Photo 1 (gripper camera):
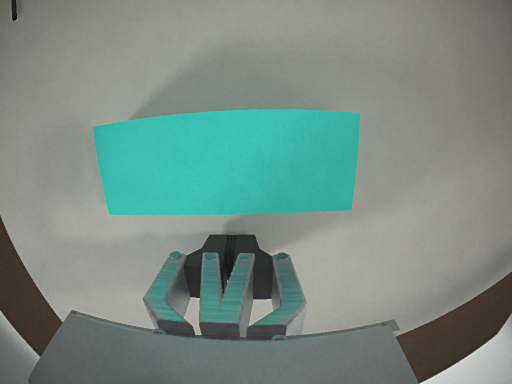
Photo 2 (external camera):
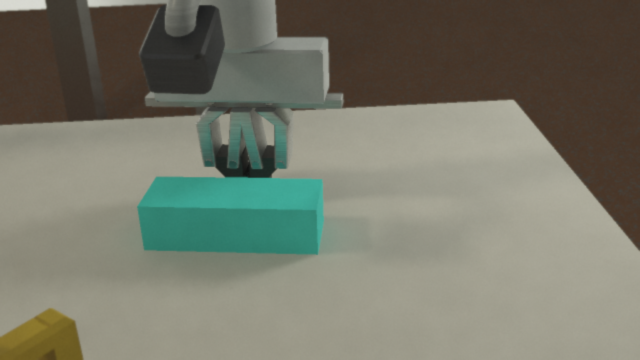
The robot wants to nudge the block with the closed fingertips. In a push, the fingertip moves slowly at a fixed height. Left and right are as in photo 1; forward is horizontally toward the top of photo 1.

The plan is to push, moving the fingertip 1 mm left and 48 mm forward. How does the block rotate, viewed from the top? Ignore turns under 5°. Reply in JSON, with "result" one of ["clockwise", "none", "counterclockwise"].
{"result": "none"}

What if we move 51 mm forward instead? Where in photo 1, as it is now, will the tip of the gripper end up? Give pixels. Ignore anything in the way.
(228, 149)
